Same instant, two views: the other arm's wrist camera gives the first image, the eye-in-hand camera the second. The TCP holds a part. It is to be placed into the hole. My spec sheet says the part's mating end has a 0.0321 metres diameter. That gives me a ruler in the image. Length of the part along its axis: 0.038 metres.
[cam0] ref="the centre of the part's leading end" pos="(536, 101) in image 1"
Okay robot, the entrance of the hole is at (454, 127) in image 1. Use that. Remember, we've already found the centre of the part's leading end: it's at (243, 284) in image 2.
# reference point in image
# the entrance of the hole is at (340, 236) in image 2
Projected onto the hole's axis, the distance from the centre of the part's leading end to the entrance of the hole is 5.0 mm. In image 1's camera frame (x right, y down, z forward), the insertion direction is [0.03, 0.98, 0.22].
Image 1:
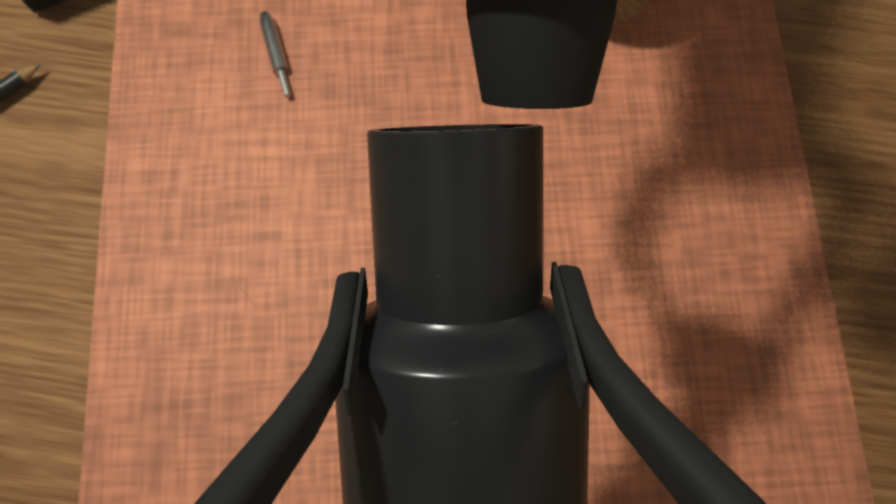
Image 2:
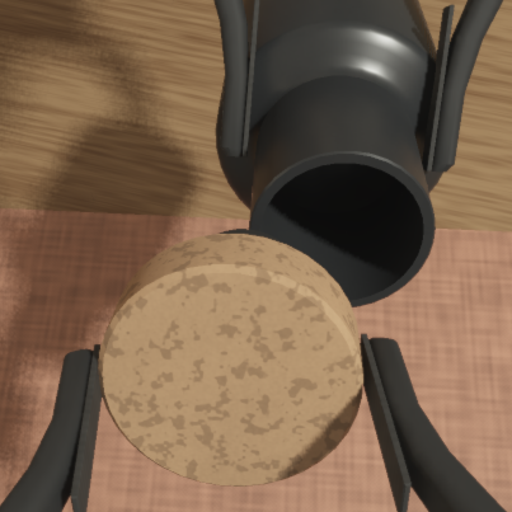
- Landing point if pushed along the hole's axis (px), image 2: (244, 270)

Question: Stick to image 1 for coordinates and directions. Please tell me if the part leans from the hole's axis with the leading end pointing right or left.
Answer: Left

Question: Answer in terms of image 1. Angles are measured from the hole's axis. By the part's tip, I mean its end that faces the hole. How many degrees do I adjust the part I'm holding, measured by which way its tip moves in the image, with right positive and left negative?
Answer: 2.0°

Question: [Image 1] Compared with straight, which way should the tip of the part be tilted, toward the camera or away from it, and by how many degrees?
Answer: Toward the camera, 7.9°
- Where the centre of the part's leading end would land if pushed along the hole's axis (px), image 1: (536, 123)

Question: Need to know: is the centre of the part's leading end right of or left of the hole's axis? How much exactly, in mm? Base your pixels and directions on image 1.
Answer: 18.0 mm right

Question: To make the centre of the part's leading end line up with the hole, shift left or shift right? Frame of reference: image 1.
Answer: Left
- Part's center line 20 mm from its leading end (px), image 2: (236, 333)

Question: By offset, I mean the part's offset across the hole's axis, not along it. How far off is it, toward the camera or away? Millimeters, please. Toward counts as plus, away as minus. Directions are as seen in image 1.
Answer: -11.9 mm

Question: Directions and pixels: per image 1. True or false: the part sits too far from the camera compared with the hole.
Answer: True
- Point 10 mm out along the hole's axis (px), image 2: (342, 263)
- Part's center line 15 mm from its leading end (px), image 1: (539, 31)

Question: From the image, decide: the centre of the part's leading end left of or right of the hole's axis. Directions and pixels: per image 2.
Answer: Left

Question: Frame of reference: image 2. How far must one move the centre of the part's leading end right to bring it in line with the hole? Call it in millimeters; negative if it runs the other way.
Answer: 19.8
